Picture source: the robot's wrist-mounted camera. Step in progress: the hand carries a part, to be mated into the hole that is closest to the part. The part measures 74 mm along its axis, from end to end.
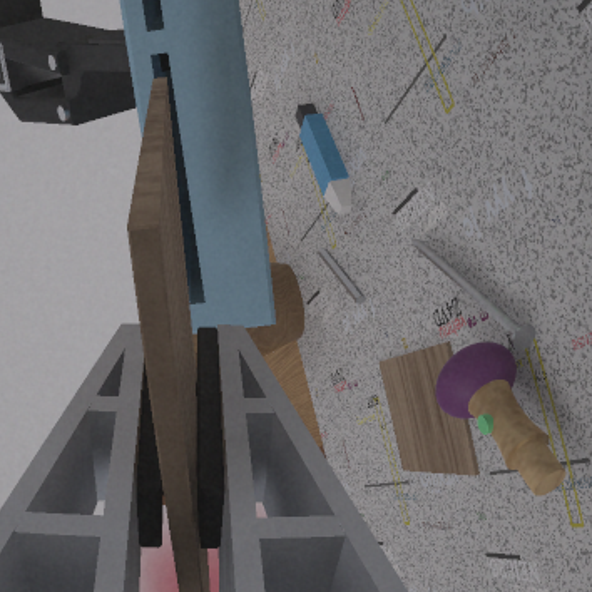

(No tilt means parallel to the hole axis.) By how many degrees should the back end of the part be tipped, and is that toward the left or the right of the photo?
2°, toward the left.

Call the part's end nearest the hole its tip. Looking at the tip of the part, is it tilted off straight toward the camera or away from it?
Away

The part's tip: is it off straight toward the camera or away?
Away, by 3°.

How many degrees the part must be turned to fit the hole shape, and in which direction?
3° counterclockwise

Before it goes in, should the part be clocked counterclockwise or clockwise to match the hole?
counterclockwise

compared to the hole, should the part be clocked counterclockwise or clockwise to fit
counterclockwise

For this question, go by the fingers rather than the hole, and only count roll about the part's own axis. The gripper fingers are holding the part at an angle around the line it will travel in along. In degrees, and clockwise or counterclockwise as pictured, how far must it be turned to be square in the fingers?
6 degrees, clockwise

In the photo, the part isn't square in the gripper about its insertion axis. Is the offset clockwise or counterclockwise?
Counterclockwise
